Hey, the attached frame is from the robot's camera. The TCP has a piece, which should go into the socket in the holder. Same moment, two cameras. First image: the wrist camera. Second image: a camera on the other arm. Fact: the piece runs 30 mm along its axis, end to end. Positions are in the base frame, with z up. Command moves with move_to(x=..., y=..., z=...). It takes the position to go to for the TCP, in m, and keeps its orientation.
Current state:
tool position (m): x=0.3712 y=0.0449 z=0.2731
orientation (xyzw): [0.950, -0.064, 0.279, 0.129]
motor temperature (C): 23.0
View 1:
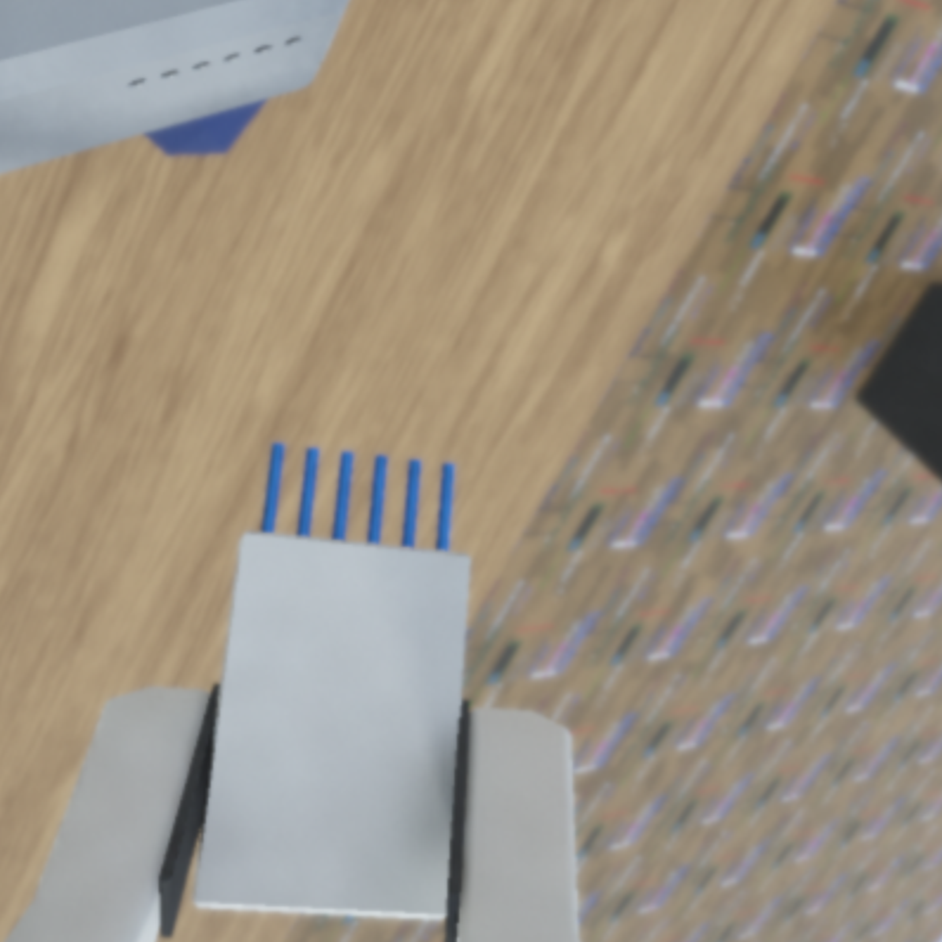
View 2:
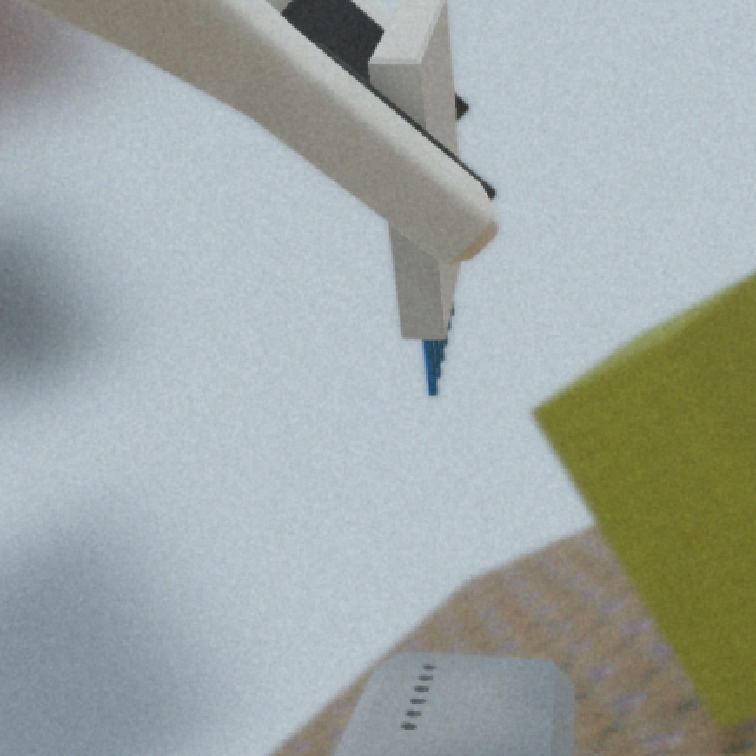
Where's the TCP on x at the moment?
0.3712 m
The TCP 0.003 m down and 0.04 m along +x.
move_to(x=0.4112, y=0.0449, z=0.2701)
